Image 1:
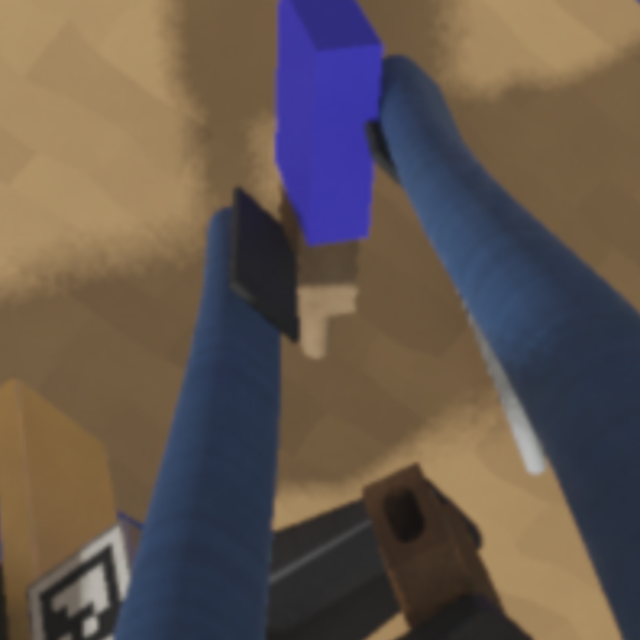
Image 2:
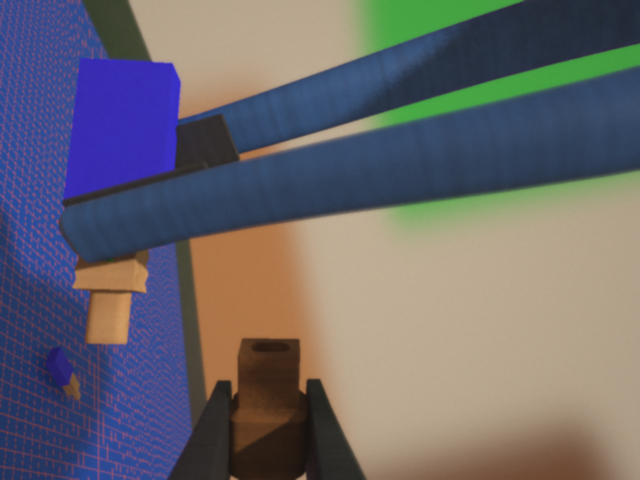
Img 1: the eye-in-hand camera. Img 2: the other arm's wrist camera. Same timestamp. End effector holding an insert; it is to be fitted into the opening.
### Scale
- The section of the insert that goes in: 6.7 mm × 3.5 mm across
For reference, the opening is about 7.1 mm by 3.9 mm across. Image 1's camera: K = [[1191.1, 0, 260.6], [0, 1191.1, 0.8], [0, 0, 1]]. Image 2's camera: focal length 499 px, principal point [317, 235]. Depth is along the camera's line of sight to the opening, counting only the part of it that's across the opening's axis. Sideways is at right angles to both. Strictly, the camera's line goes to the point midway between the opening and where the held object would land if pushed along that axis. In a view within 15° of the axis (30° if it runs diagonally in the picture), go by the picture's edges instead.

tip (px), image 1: [312, 339]
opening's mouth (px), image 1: [403, 513]
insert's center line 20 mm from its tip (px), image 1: [318, 218]
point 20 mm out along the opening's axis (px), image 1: [343, 406]
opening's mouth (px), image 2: [270, 347]
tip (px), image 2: [105, 343]
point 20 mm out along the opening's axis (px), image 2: [271, 235]
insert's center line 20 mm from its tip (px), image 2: [117, 225]
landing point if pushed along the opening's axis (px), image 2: [106, 352]
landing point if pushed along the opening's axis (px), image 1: [316, 347]
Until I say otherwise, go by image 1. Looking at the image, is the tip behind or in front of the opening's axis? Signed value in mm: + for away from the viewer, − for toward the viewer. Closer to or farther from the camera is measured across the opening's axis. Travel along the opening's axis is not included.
27.3
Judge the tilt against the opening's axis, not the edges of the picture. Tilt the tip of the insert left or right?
Right
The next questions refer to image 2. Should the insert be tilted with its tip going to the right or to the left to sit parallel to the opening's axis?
right
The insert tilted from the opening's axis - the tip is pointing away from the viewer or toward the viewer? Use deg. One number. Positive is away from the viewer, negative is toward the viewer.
-22
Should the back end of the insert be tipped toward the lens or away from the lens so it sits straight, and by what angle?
Toward the lens, 22°
